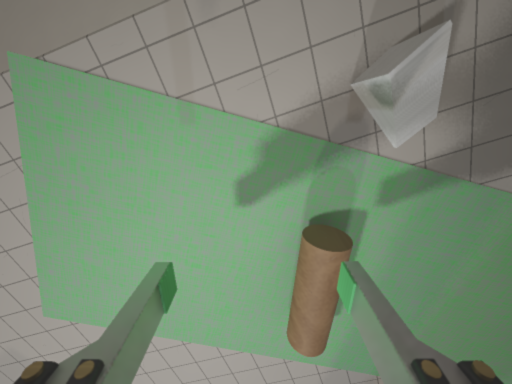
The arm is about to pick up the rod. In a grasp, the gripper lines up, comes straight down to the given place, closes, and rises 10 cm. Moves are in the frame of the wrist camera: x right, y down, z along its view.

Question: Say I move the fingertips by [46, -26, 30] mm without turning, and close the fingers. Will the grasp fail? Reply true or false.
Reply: true
